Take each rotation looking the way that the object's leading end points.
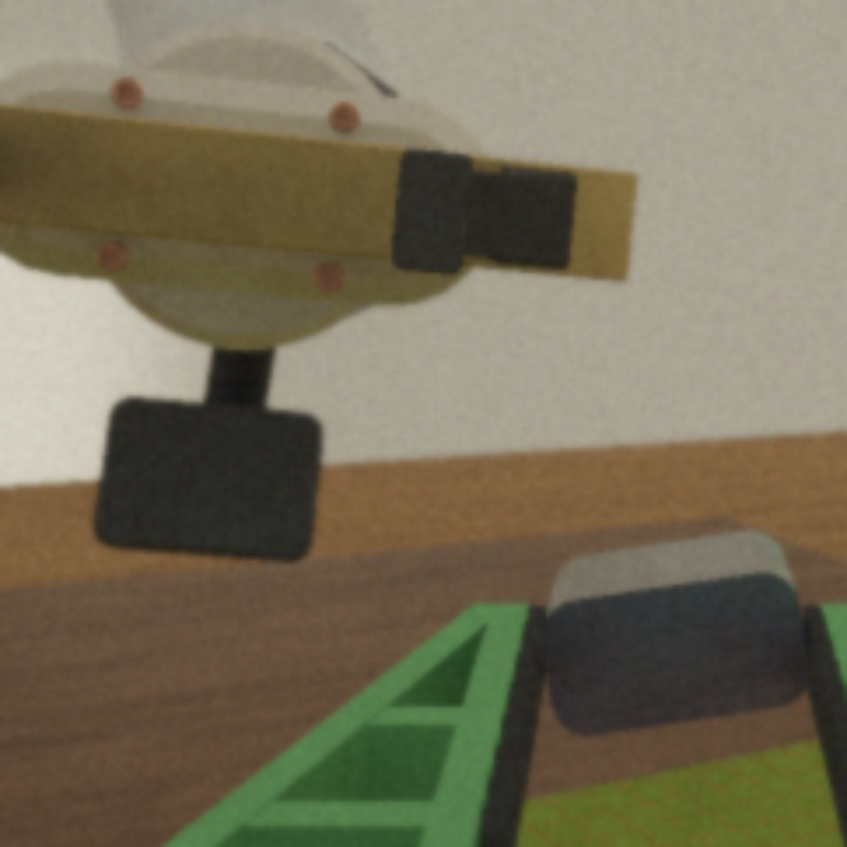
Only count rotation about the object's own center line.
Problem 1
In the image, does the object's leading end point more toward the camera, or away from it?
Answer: Away
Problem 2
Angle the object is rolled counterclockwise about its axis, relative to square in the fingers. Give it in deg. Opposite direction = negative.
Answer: +9
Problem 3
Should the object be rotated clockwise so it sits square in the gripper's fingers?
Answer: Yes
